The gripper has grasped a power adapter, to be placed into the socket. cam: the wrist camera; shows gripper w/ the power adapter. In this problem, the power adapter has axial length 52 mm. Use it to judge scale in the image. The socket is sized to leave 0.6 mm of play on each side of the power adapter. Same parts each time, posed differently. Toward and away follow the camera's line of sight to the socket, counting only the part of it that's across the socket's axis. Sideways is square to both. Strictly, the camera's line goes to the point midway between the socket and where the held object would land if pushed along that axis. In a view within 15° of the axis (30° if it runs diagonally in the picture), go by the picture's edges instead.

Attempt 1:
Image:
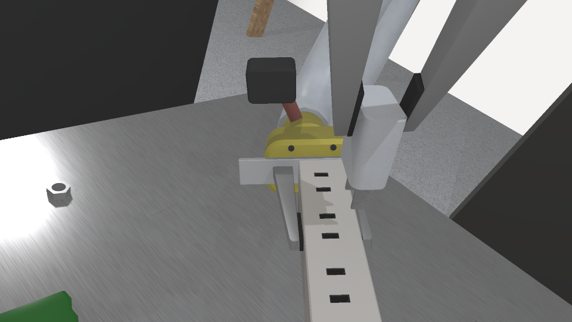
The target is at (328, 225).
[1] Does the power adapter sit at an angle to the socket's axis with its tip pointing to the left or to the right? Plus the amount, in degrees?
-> 3° left
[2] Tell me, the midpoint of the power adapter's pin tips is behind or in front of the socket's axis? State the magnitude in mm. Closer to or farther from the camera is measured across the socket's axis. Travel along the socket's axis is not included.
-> 4 mm behind
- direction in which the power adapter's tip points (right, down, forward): [-0.05, 0.77, 0.63]

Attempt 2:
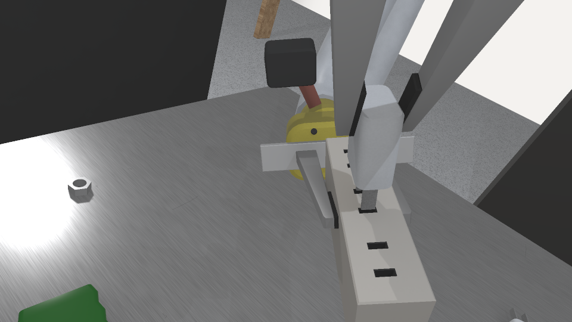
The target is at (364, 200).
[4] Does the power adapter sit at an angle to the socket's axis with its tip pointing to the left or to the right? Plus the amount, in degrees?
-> 0°
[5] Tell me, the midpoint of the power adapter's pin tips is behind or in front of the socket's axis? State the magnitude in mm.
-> 0 mm
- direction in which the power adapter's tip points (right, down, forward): [0.06, 0.78, 0.63]

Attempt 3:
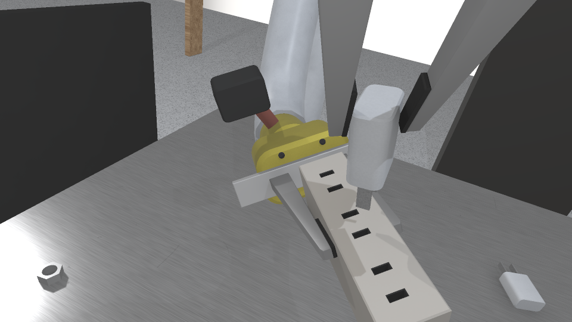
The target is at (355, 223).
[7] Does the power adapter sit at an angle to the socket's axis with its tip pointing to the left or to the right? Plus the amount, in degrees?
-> 7° left
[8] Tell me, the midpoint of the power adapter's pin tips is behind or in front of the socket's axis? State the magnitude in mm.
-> 7 mm behind
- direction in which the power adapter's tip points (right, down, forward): [0.06, 0.78, 0.63]

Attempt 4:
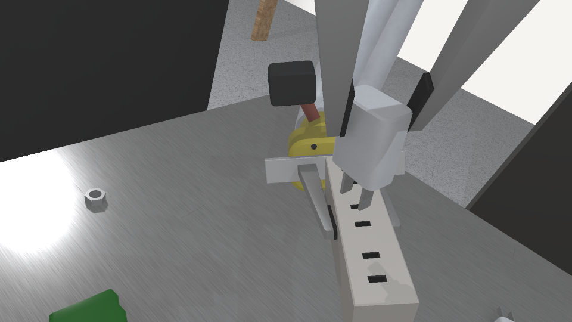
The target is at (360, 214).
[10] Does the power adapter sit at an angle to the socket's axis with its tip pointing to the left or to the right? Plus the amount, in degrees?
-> 5° left
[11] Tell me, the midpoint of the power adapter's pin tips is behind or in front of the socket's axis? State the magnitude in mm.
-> 13 mm in front
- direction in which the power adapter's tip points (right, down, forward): [-0.03, 0.78, 0.62]

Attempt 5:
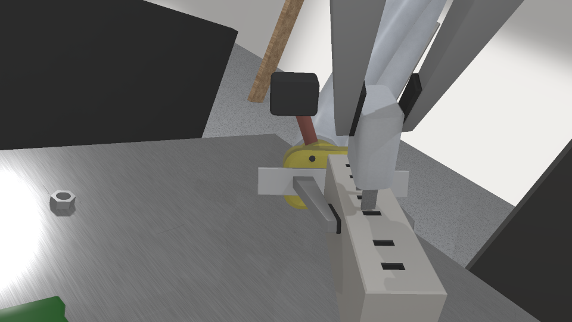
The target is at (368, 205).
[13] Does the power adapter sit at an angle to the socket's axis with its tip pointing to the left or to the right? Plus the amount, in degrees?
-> 2° right
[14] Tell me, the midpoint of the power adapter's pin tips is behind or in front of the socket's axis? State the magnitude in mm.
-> 1 mm behind
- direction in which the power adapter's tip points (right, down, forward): [0.06, 0.78, 0.63]

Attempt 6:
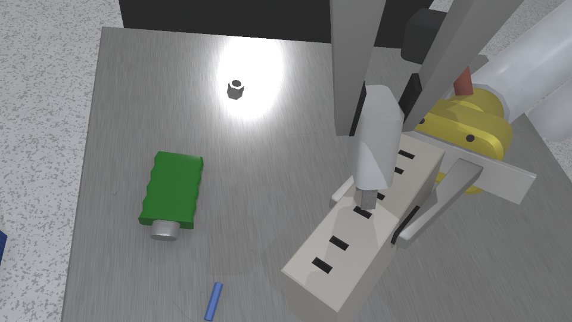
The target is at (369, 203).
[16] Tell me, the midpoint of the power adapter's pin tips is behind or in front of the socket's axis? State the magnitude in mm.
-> 1 mm behind
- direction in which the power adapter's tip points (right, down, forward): [0.06, 0.78, 0.63]

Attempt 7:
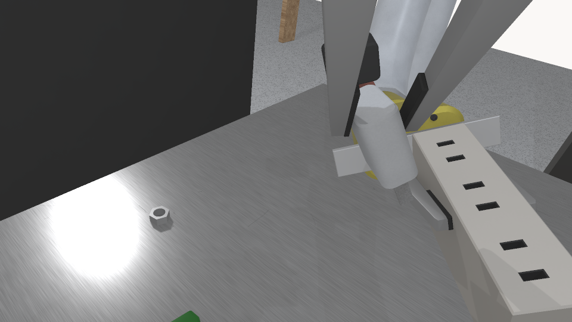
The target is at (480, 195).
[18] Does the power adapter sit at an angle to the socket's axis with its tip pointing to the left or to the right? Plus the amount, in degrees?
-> 11° right
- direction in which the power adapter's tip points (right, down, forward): [0.43, 0.71, 0.56]
